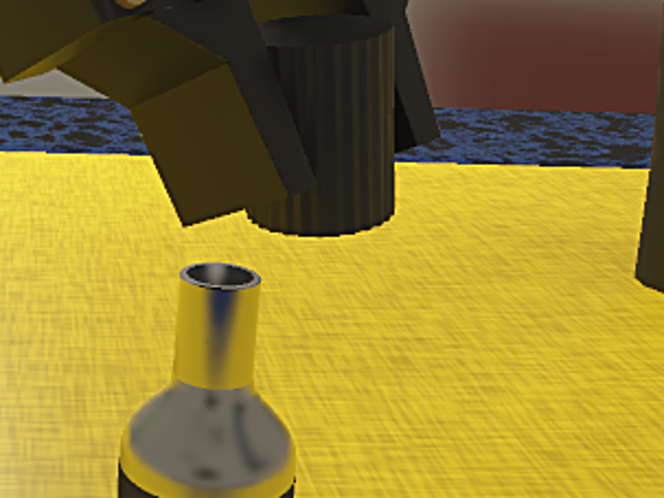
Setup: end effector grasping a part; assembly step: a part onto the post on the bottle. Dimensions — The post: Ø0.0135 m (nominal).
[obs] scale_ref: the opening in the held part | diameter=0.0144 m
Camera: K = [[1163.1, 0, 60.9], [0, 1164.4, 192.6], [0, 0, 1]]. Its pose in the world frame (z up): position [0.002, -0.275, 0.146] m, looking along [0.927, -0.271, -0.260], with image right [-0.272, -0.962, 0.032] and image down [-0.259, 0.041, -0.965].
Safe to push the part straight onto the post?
No. Swing the part's back end 7° right and 5° away from the camera, pivoting on its lower end. Shift the part 13.8 mm left and 26.2 mm away from the camera. Then push it straight on.
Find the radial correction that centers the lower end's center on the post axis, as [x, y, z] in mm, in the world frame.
[29.6, 0.5, 0.0]
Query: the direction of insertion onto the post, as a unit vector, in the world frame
[0.00, 0.00, -1.00]
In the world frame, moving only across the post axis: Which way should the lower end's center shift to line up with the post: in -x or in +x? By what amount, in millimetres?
+x, 29.6 mm
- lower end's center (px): (319, 210)
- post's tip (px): (220, 274)
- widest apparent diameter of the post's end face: 83 px
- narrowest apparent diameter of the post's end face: 26 px
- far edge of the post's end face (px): (222, 262)
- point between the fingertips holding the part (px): (311, 183)
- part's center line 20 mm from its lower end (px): (315, 67)
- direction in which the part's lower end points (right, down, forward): [0.10, 0.94, 0.32]
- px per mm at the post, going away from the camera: 2.0
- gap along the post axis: 19.3 mm
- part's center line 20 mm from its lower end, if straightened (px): (333, 64)
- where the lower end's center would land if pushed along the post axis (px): (307, 342)
